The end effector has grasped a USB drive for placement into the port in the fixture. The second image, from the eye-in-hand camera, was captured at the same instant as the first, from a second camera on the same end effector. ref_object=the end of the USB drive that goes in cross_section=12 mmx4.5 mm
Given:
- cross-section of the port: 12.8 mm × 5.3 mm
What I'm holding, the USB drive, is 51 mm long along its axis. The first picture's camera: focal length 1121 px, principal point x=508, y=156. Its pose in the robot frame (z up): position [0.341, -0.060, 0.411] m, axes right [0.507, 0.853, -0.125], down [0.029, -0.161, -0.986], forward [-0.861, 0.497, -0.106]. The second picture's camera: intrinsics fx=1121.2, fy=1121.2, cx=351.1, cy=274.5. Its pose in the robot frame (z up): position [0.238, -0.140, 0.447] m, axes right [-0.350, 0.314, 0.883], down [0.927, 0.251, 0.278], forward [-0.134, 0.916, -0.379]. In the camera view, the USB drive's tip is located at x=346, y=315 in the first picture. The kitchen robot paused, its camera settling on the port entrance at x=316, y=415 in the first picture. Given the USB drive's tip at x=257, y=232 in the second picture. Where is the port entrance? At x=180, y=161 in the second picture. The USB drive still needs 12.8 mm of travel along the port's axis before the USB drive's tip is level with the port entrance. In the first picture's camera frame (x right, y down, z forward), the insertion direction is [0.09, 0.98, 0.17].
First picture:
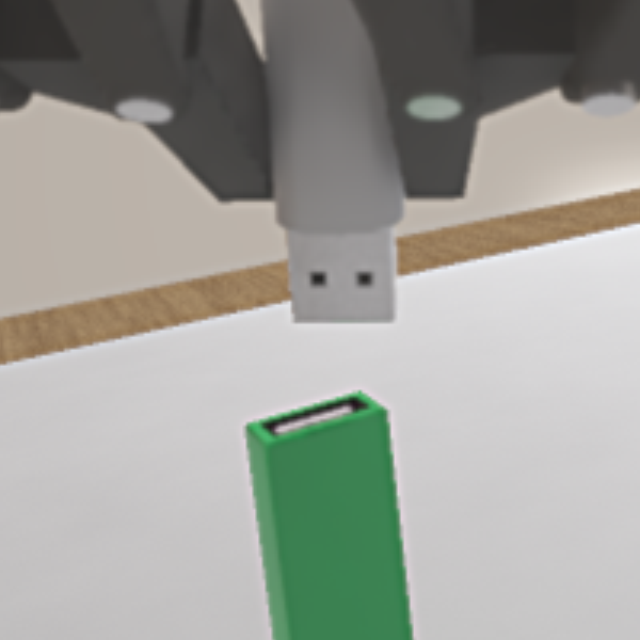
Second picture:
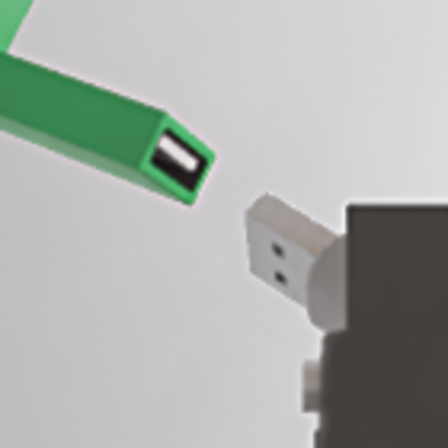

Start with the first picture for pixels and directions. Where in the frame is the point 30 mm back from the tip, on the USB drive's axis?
x=332, y=67
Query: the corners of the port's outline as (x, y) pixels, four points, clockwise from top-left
x=258, y=423, x=355, y=395, x=373, y=407, x=273, y=437
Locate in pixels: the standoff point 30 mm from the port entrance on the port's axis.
x=286, y=174
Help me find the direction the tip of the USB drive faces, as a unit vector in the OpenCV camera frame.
[0.01, 0.95, 0.31]
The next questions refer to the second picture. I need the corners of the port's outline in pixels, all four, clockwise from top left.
x=165, y=125, x=209, y=160, x=193, y=195, x=147, y=162
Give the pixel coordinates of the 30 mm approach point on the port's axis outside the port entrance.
x=379, y=238
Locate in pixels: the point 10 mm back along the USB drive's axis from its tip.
x=317, y=270
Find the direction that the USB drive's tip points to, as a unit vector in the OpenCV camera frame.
[-0.78, -0.49, 0.40]
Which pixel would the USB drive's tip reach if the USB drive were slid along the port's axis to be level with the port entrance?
x=178, y=200
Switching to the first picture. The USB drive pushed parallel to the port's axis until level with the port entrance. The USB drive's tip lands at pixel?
x=358, y=418
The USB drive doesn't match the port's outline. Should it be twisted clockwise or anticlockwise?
anticlockwise
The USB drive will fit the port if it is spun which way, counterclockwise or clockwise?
counterclockwise
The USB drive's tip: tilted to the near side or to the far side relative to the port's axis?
far side
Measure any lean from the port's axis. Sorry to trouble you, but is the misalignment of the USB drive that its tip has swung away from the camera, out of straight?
Yes
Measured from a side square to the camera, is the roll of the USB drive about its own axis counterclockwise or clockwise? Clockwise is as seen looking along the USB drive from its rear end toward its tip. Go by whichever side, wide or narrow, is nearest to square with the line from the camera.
clockwise
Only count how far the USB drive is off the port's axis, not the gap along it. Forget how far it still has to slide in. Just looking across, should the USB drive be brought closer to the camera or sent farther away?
farther away
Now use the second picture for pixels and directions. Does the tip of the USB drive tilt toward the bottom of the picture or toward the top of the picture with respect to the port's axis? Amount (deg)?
up, 9°
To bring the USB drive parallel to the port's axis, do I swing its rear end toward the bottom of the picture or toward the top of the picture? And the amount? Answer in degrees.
up, 9°
